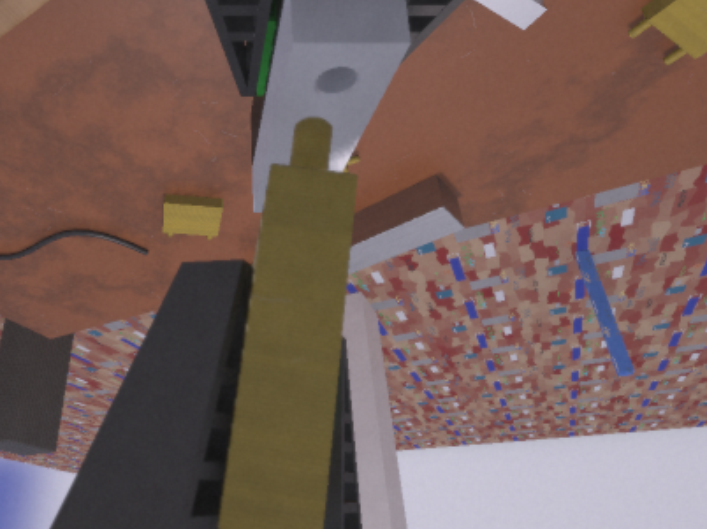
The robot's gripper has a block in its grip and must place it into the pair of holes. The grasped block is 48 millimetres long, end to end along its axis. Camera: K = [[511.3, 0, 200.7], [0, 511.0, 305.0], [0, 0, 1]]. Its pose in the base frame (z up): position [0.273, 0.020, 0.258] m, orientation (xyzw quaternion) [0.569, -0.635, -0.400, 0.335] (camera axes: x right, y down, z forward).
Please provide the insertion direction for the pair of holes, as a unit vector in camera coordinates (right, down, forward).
[0.00, -0.97, 0.25]
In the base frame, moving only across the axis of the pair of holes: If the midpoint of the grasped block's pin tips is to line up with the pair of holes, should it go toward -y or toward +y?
-y
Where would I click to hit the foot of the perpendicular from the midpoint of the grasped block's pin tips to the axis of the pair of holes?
[312, 192]
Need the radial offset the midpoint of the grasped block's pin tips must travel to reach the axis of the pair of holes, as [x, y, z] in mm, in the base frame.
[-2.1, -2.9, -0.5]
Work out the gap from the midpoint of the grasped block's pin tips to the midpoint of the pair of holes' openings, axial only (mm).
7.5 mm
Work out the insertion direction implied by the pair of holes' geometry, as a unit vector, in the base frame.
[0.22, 0.00, -0.97]
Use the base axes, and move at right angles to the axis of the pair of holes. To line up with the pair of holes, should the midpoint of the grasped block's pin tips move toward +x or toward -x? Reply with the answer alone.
-x
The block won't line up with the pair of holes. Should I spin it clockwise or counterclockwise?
Spin it 2° clockwise.
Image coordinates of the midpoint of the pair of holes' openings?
[310, 151]
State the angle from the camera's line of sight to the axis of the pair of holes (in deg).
60°
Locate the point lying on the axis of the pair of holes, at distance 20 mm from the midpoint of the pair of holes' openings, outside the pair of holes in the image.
[317, 266]
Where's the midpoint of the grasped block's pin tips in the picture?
[295, 187]
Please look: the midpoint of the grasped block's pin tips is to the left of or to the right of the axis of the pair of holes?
Left
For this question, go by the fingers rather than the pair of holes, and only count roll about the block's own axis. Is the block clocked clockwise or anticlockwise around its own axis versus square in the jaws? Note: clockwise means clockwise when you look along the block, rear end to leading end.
Clockwise
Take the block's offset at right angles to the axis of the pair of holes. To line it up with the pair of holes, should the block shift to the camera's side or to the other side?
the other side
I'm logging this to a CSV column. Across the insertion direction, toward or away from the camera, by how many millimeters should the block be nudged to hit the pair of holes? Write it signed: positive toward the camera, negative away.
-2.4
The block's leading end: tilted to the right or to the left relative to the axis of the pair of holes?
Right
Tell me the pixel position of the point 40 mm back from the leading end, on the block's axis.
[262, 446]
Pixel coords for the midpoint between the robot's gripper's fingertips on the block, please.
[278, 307]
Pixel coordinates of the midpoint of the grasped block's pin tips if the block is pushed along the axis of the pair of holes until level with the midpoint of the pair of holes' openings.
[293, 145]
